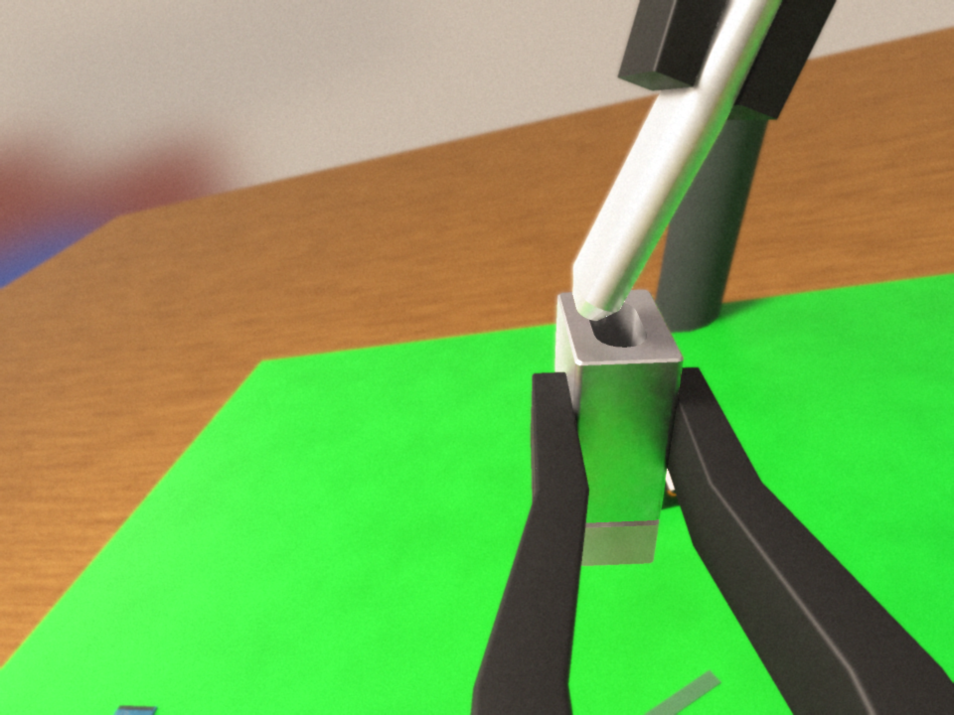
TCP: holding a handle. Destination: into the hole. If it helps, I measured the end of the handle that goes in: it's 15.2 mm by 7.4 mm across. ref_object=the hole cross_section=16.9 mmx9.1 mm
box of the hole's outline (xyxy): [586, 300, 646, 347]
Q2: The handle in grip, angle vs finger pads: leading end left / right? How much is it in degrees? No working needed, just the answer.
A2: 0.0°
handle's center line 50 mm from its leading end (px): [745, 5]
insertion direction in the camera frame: [0.03, 0.85, 0.53]
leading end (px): [586, 305]
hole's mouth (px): [615, 322]
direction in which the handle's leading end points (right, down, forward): [-0.34, 0.77, 0.54]
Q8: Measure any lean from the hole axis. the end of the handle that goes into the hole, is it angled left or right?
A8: left
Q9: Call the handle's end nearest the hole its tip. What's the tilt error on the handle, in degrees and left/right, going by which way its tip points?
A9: 21.8° left
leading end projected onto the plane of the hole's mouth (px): [585, 329]
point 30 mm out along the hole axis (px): [630, 155]
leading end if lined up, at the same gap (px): [618, 298]
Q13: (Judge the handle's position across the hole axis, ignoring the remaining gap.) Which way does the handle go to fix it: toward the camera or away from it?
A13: Away from the camera, 3.3 mm.
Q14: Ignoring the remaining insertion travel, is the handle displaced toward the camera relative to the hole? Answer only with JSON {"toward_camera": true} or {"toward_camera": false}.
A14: {"toward_camera": true}
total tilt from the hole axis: 21.8°
